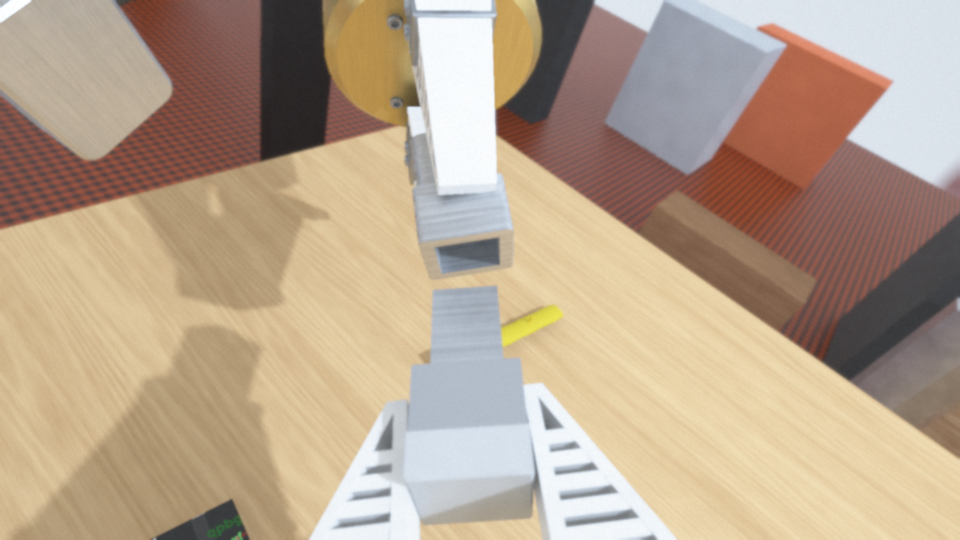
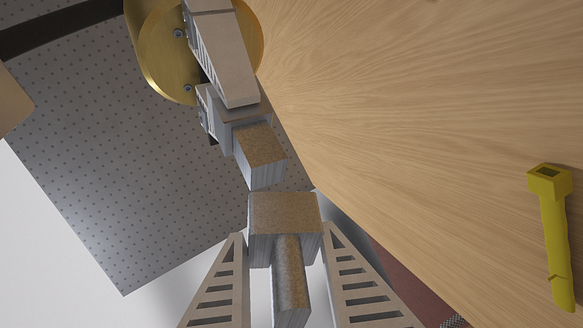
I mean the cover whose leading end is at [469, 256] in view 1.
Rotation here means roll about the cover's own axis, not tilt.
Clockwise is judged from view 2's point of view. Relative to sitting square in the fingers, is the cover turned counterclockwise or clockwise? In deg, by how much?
clockwise, 10°
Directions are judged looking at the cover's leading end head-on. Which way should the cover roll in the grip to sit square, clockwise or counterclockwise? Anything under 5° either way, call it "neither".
clockwise
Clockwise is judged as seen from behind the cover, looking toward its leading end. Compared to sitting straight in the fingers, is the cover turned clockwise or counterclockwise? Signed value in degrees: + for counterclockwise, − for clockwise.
-10
